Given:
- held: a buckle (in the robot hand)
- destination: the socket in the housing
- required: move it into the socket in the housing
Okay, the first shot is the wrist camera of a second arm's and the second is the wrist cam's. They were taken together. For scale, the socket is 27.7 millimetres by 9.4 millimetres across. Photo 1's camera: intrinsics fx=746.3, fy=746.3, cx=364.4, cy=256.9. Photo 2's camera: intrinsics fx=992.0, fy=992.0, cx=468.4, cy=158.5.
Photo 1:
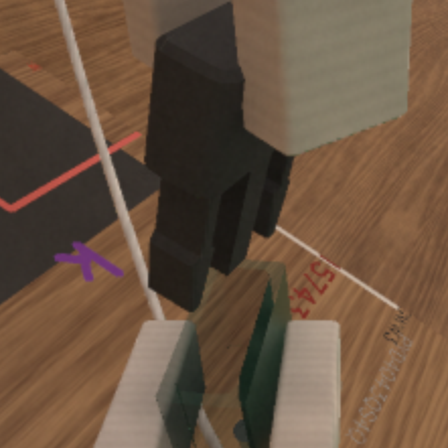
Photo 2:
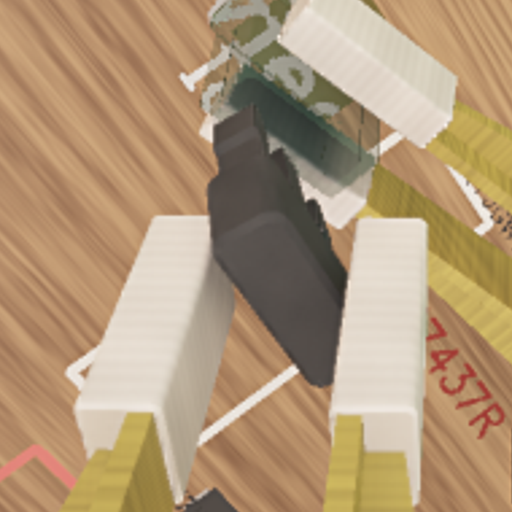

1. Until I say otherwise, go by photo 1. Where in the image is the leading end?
[215, 257]

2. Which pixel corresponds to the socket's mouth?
[225, 325]

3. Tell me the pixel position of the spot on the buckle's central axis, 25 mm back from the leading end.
[241, 128]

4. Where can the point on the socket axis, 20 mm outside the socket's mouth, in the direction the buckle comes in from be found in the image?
[206, 233]

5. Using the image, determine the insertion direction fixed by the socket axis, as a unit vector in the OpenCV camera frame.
[0.02, 0.74, 0.67]

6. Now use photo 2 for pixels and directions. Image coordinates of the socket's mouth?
[292, 133]

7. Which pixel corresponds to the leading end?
[268, 168]

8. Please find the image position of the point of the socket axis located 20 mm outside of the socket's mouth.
[283, 207]

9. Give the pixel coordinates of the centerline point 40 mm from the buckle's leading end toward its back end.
[297, 301]

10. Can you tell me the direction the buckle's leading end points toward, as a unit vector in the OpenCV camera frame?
[-0.27, -0.45, 0.85]

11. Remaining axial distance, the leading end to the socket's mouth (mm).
12.0 mm

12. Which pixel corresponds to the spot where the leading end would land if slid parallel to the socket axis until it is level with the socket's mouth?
[274, 125]

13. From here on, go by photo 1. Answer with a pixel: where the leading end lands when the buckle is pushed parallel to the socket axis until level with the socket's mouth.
[226, 310]

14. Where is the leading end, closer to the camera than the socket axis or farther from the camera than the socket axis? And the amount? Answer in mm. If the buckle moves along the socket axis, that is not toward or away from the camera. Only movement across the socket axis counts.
farther, 3.5 mm

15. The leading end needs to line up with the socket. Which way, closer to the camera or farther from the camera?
closer

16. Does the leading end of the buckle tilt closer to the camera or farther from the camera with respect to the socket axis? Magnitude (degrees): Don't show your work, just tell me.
farther, 6°

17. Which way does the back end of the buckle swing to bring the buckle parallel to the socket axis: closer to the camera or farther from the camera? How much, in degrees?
farther, 6°

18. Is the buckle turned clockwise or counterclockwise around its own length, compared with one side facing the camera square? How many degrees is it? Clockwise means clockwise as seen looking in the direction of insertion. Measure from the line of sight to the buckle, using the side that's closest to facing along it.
clockwise, 27°

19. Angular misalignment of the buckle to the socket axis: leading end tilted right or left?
left

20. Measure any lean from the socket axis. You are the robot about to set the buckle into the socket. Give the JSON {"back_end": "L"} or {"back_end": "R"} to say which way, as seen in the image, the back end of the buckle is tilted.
{"back_end": "R"}

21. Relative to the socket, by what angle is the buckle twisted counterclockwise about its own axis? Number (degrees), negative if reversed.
-20

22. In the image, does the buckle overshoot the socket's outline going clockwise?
Yes.

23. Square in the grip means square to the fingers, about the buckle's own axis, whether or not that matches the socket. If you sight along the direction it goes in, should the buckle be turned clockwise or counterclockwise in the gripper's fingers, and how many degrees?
Clockwise, 25 degrees

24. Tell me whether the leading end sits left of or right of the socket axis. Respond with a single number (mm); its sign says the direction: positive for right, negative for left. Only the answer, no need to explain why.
0.6

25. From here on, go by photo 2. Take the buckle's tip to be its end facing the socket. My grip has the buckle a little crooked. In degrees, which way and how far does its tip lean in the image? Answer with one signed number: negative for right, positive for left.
9°

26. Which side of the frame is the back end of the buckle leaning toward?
Right
